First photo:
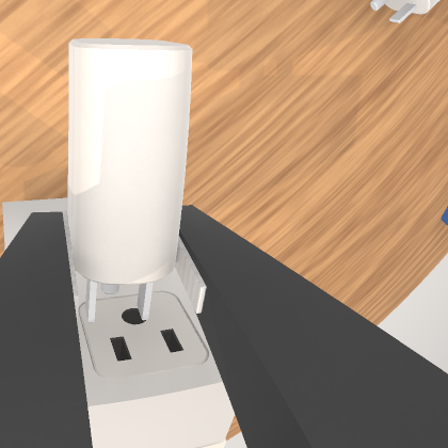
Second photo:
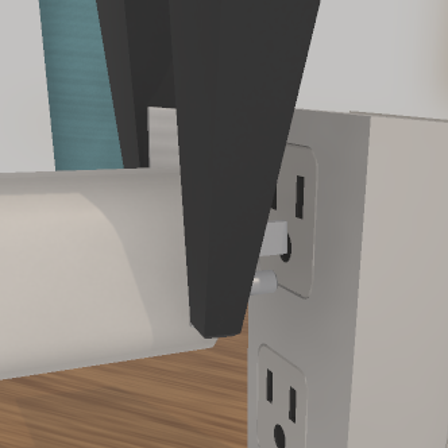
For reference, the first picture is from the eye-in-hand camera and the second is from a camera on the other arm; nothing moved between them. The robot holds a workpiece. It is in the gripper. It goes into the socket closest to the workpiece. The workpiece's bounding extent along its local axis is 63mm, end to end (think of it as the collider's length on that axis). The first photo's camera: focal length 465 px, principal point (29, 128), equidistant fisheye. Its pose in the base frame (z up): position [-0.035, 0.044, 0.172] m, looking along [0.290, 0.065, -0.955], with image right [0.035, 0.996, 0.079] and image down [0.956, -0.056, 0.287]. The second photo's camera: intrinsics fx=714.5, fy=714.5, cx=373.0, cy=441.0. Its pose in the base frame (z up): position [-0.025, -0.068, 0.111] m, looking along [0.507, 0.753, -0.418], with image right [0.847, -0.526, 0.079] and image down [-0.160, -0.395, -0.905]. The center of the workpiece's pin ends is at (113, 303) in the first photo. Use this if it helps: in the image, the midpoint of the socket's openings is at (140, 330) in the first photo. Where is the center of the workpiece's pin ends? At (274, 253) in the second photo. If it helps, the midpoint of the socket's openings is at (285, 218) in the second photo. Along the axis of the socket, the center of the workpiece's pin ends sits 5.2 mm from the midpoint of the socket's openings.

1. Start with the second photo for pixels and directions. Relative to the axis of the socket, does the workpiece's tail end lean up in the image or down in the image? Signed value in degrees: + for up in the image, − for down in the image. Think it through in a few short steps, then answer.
Tip at (274, 253)
30 mm back along its center line: (125, 267)
If it were straight, that would be at (125, 257)
The difference has a component of 10.0 px down in the image
At about 5.56 px/mm, that's 10.0 / 5.56 = 1.8 mm
Its tail end leans asin(1.8 / 30) = 3° that way, so its tip points up in the image
So: -3
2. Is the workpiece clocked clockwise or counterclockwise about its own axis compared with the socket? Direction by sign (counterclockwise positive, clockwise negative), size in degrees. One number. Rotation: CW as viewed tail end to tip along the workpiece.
-5
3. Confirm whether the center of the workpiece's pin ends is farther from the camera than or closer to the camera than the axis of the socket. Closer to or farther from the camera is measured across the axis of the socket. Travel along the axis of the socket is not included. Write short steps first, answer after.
The second photo: tip at (274, 253), socket at (285, 218)
The first photo: tip at (113, 303), socket at (140, 330)
Let g be the gap along the axis, d the offset away from the second photo's camera, and s the offset downward in the second photo
s ≈ 6.9 mm
In the second photo it looks 2.6 mm out along the axis: 0.9 g + 0.43 d - 0.01 s = 2.6
In the first photo it looks -7.6 mm across the axis (right is positive): 0.86 d - 0.51 s = -7.6
Solving: g = 5.2 mm, d = -4.7 mm
So: closer
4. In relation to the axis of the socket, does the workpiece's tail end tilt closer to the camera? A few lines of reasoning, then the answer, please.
Tip at (274, 253)
30 mm back along its center line: (125, 267)
If it were straight, that would be at (125, 257)
The difference has a component of 1.7 px farther from the camera
At about 1.34 px/mm, that's 1.7 / 1.34 = 1.3 mm
Its tail end leans asin(1.3 / 30) = 2° that way, so its tip points closer to the camera
So: no
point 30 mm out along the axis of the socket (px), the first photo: (152, 225)
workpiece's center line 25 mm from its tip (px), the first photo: (119, 211)
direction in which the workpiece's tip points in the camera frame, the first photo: [0.01, 0.97, 0.22]
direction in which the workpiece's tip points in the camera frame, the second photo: [0.87, -0.21, 0.46]
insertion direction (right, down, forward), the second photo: [0.85, -0.16, 0.51]
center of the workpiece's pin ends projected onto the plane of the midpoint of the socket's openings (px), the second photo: (296, 252)
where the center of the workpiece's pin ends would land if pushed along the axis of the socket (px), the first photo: (111, 318)
